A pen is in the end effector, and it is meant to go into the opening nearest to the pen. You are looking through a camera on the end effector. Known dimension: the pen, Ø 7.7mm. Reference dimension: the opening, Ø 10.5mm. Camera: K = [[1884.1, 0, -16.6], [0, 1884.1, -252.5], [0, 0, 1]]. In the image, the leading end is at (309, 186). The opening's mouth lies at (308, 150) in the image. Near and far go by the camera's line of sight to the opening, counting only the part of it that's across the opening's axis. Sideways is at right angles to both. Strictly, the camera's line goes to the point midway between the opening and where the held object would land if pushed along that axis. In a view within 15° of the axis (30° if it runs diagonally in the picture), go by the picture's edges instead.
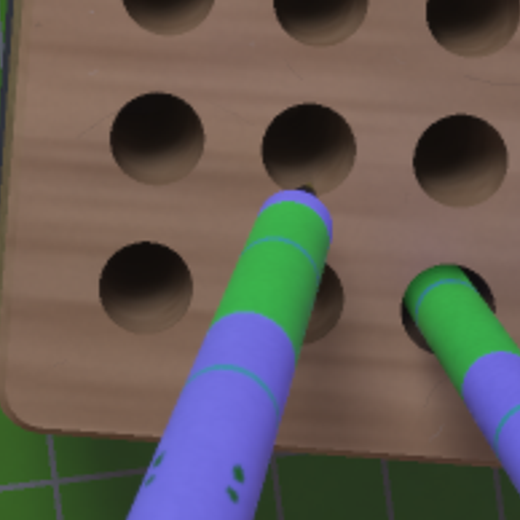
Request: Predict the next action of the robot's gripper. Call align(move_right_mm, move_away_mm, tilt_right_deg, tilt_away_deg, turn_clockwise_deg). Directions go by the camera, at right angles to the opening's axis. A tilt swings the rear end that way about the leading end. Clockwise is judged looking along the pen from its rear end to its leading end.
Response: align(2.0, -3.2, 12, 8, 0)

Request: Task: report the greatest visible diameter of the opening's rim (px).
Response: 95 px

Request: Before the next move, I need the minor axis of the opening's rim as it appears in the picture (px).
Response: 93 px

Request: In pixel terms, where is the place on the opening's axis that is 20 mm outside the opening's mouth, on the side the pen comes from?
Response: (340, 202)

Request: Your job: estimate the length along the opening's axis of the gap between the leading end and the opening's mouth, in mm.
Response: 1.2 mm

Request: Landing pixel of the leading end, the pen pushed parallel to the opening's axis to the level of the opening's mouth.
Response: (307, 183)

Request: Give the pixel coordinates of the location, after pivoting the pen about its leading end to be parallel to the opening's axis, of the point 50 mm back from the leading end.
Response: (404, 355)
